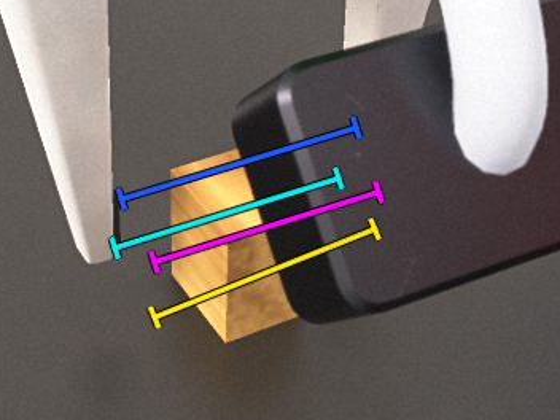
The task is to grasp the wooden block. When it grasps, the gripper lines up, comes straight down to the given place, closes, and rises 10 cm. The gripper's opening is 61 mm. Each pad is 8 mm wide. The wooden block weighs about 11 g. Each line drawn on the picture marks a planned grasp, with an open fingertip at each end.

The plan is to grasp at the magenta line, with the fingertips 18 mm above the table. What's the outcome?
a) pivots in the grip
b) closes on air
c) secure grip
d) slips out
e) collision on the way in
c
